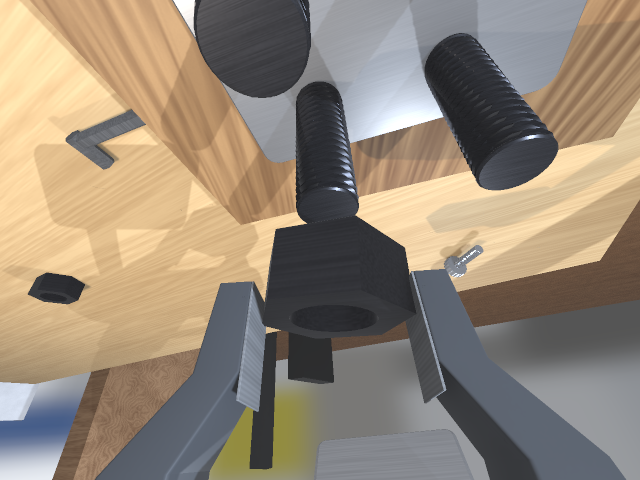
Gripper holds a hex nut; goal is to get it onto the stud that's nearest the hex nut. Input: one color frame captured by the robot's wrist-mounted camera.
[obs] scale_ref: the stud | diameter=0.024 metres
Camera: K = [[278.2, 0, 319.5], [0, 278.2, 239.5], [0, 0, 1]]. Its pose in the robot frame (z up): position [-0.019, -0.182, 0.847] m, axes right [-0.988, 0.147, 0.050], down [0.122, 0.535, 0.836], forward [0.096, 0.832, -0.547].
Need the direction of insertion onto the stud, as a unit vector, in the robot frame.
[0.00, 0.00, -1.00]

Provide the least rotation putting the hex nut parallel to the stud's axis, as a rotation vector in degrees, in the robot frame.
[0, -4, 0]

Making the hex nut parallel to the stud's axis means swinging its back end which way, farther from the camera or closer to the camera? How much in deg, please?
0°

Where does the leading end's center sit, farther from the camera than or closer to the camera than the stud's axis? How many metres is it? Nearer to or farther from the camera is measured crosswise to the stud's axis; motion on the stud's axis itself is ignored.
Closer, 0.0029 m

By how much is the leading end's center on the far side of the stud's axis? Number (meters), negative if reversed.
-0.0029
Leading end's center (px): (332, 256)
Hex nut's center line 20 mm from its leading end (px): (333, 318)
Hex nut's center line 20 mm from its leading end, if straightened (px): (338, 318)
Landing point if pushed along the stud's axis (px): (328, 205)
